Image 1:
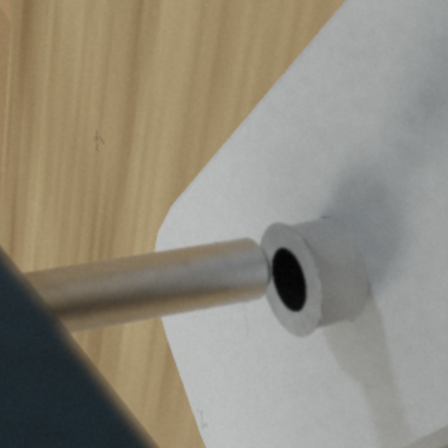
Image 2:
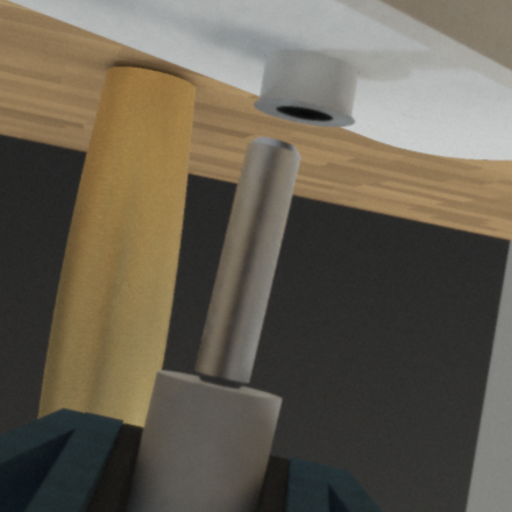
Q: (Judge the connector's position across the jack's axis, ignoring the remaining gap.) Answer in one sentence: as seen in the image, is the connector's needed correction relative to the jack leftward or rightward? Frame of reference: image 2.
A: Its needed correction is rightward.
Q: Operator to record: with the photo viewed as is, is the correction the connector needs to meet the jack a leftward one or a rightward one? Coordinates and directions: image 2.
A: Rightward
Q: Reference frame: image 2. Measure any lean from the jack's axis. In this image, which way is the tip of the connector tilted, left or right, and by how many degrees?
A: Right, 4 degrees
